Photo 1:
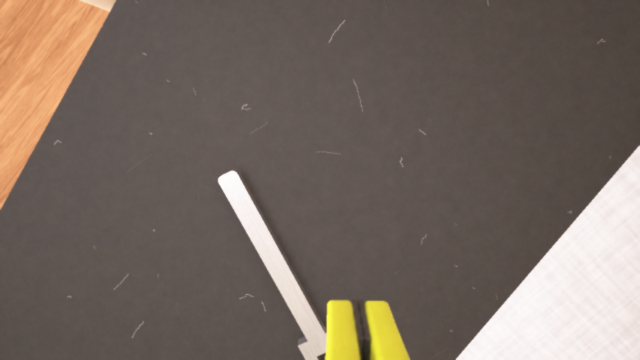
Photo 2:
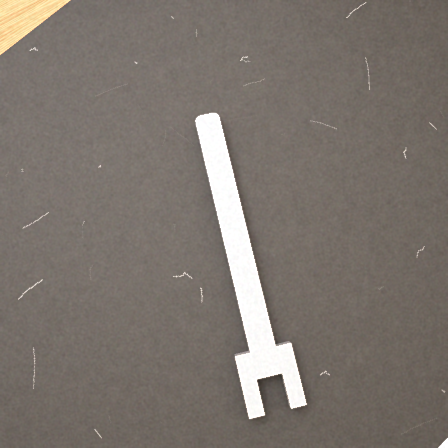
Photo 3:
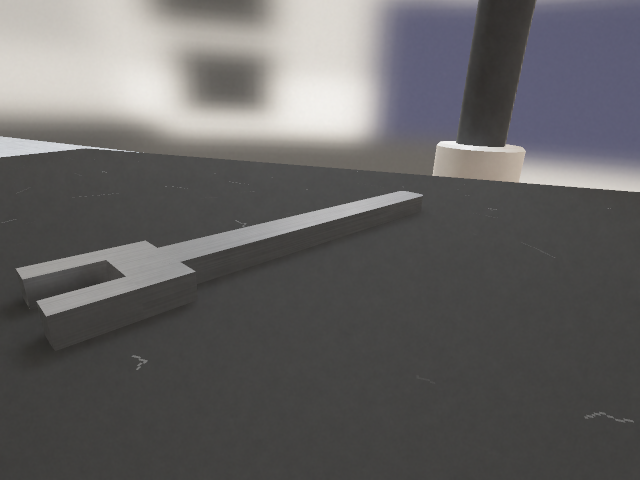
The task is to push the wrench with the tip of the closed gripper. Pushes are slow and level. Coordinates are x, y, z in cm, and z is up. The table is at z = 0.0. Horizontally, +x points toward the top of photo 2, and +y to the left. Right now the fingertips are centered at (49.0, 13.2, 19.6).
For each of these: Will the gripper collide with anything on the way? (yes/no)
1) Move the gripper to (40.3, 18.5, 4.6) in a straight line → no
